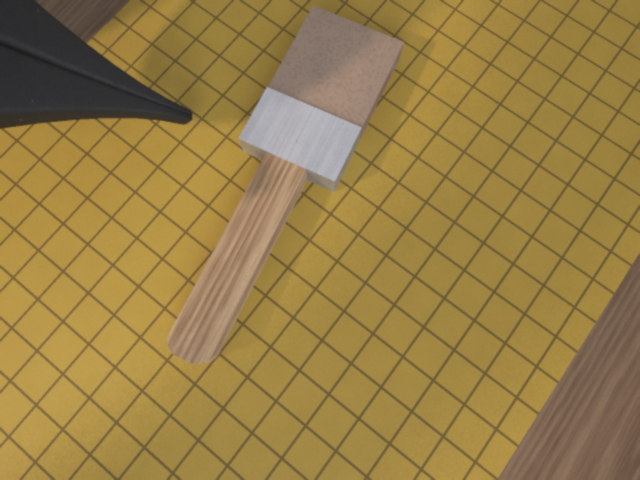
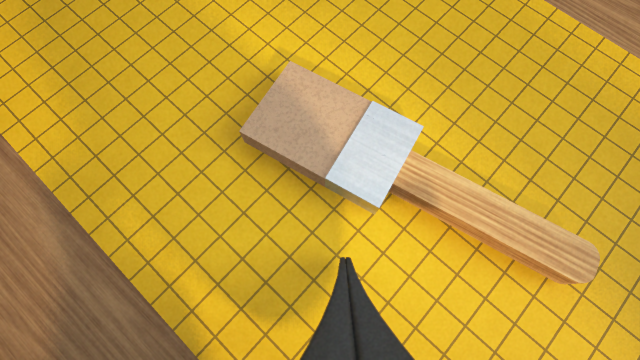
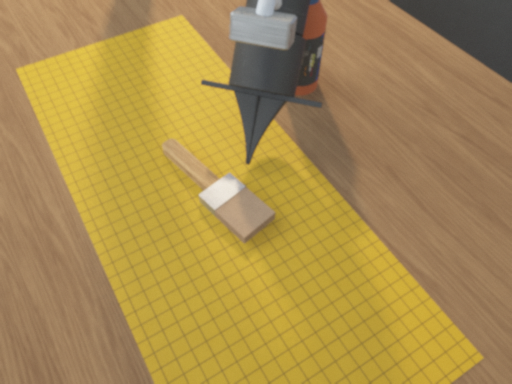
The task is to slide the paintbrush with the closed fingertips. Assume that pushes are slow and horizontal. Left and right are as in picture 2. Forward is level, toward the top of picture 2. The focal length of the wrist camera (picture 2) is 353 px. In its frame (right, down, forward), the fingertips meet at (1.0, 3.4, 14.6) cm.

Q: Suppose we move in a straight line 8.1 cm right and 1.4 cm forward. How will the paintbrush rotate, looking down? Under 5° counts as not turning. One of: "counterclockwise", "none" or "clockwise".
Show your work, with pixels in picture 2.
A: The push goes from (345, 262) to (534, 228).
In picture 2, it goes mostly right.
The center of mass is at (388, 165).
The push's line passes below the center of mass.
Pushing right, below the center of mass, turns it counterclockwise.
Answer: counterclockwise
